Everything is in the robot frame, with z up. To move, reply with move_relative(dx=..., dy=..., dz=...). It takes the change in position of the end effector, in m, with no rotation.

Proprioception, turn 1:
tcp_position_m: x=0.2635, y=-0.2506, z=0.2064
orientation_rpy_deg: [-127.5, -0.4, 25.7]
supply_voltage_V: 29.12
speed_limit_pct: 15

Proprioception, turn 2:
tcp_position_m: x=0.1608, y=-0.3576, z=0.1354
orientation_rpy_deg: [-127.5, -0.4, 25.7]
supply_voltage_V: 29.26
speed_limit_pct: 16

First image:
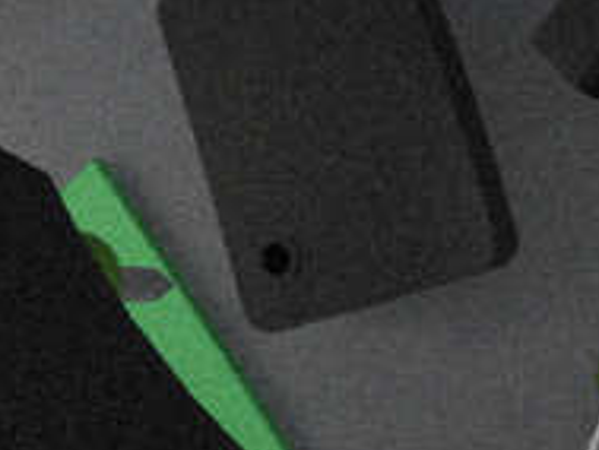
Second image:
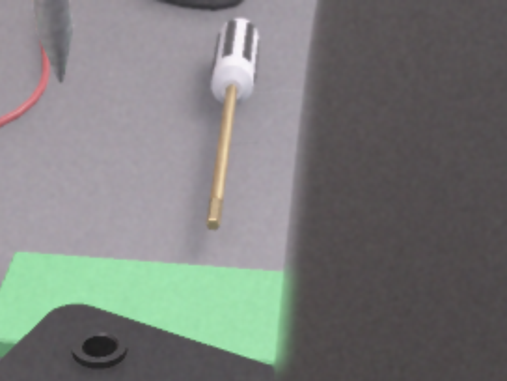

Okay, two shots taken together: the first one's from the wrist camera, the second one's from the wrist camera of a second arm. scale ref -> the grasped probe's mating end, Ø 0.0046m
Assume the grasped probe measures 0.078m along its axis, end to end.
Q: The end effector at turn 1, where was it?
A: x=0.2635, y=-0.2506, z=0.2064
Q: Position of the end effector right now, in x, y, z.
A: x=0.1608, y=-0.3576, z=0.1354
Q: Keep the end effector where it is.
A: move_relative(dx=0.0000, dy=0.0000, dz=0.0000)
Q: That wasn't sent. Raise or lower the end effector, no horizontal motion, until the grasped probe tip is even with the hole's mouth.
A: move_relative(dx=0.0000, dy=0.0000, dz=-0.0435)
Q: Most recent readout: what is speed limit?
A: 16%
